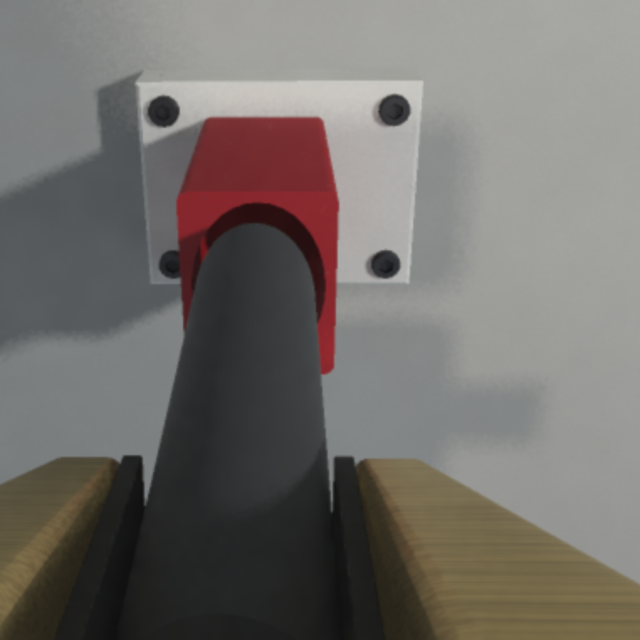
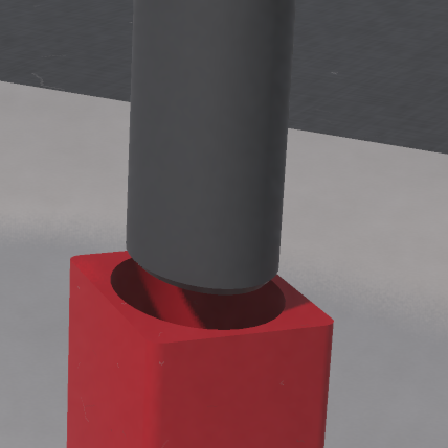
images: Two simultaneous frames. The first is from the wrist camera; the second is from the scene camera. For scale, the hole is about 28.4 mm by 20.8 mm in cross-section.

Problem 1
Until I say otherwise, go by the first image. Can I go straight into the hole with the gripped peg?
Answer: Yes. It's lined up and straight, so guide it straight in.
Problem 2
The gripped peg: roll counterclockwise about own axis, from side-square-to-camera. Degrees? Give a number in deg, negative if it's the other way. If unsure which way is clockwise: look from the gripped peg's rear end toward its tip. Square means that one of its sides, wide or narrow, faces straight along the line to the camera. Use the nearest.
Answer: 4
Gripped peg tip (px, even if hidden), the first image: (255, 297)
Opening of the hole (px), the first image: (258, 287)
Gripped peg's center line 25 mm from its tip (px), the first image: (248, 394)
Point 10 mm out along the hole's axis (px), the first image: (256, 319)
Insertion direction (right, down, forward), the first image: [0.02, -0.39, 0.92]
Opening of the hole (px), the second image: (196, 288)
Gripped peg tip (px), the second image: (200, 263)
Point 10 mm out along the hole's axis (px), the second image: (200, 213)
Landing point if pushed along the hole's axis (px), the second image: (199, 288)
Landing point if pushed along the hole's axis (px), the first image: (256, 287)
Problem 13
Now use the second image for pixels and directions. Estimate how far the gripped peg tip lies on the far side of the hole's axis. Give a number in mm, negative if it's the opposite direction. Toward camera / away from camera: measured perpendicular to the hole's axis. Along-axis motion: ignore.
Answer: 0
